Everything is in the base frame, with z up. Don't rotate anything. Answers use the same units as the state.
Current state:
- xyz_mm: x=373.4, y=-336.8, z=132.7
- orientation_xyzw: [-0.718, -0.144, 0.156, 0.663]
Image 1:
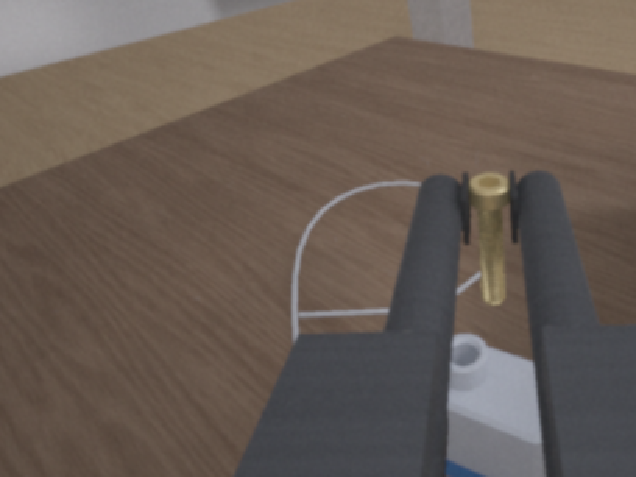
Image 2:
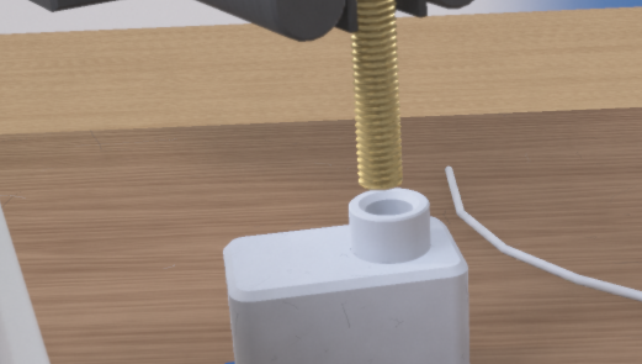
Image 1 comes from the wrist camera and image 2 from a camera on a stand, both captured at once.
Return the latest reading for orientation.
[-0.718, -0.144, 0.156, 0.663]

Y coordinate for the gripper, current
-336.8 mm
